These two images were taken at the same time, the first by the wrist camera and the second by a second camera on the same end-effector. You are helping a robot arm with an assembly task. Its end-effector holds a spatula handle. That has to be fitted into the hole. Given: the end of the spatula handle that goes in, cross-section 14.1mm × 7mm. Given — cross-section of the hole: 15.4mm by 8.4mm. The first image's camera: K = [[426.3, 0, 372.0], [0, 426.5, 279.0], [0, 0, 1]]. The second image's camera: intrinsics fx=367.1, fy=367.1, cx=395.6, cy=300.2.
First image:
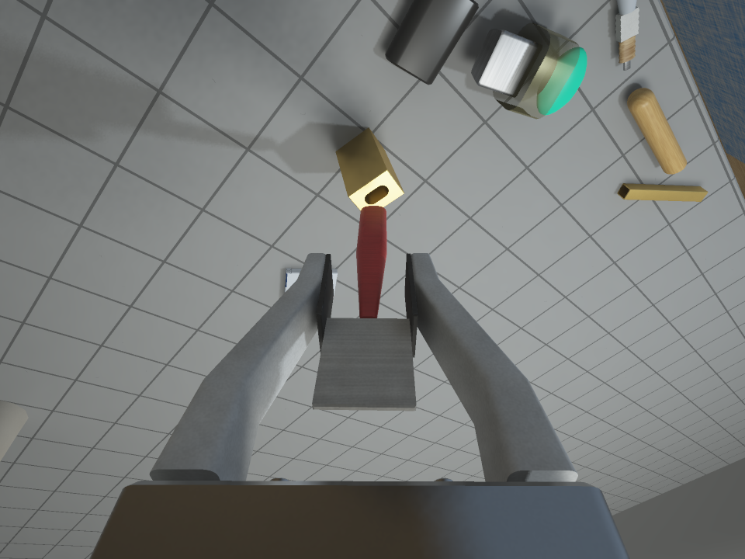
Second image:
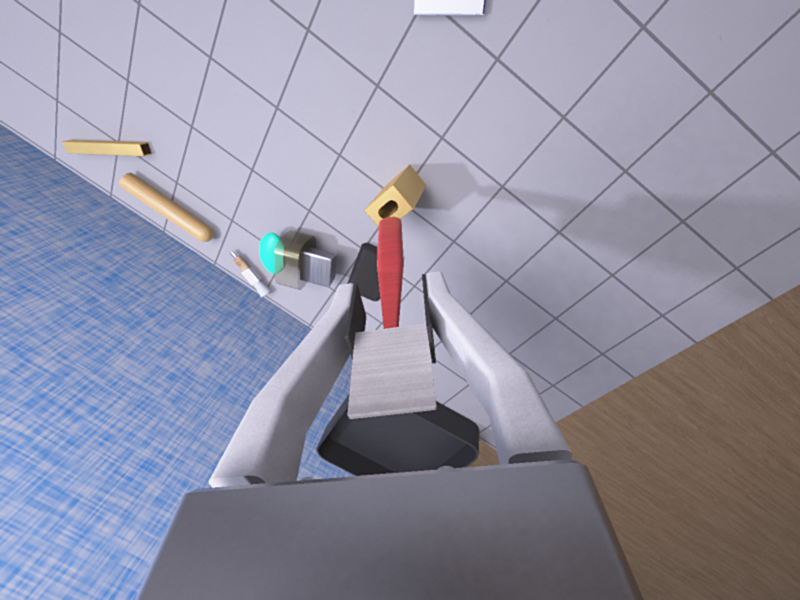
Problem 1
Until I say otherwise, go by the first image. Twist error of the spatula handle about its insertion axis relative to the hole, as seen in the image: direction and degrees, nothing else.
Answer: clockwise 33°

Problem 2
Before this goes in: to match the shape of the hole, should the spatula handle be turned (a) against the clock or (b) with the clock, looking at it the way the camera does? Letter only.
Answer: a

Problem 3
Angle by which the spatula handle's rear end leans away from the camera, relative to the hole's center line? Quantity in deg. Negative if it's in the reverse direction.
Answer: -13

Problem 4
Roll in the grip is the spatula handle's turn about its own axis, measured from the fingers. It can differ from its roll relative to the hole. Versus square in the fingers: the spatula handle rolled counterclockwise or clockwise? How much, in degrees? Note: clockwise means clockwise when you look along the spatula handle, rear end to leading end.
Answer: 0°

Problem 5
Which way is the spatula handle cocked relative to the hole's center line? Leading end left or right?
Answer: right

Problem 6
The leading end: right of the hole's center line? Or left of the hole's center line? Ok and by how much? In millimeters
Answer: left, 4 mm

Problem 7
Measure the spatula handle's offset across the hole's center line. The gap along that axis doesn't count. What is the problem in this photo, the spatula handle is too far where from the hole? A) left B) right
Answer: A

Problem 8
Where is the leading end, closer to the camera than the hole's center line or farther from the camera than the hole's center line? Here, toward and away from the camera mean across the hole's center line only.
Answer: closer

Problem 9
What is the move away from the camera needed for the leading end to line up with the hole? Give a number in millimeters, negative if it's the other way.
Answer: 3
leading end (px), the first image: [373, 209]
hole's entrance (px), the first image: [376, 195]
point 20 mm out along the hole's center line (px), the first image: [383, 214]
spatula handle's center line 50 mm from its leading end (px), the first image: [371, 256]
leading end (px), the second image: [390, 220]
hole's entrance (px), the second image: [388, 209]
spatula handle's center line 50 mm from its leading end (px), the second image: [390, 266]
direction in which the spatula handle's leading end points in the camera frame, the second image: [-0.02, -0.65, 0.76]
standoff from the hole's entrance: 16 mm
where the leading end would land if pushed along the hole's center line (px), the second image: [395, 211]
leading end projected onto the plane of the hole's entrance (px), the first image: [368, 193]

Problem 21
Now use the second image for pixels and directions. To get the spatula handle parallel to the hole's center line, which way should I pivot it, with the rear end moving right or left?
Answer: left

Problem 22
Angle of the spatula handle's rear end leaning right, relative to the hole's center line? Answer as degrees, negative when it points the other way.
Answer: 13

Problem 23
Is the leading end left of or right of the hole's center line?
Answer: right
